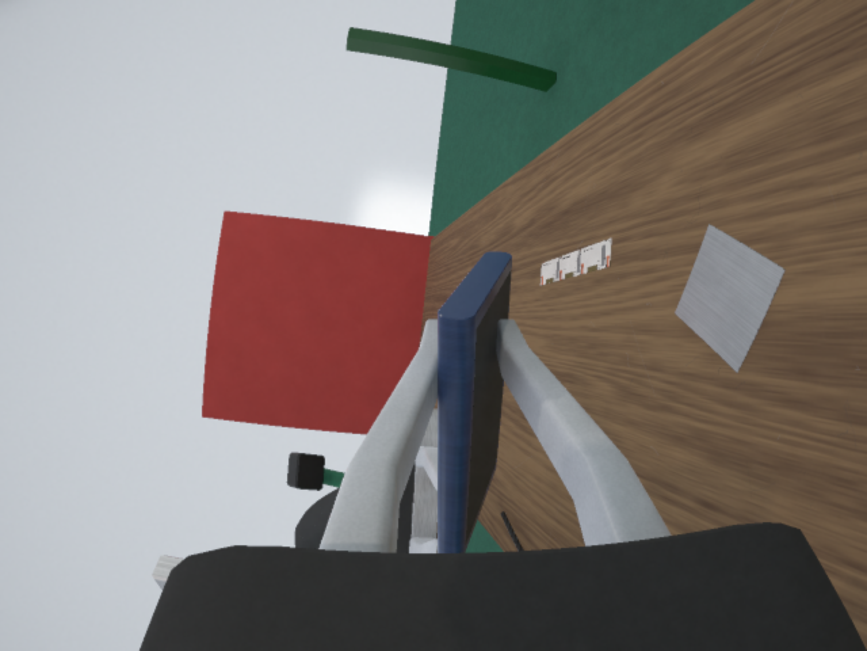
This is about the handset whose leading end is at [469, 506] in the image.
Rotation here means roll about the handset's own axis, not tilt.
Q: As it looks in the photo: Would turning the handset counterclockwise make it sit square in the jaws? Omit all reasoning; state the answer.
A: yes

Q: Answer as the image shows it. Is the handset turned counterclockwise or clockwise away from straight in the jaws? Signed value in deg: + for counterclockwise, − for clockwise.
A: -19.0

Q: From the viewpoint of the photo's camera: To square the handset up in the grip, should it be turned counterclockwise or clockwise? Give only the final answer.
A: counterclockwise
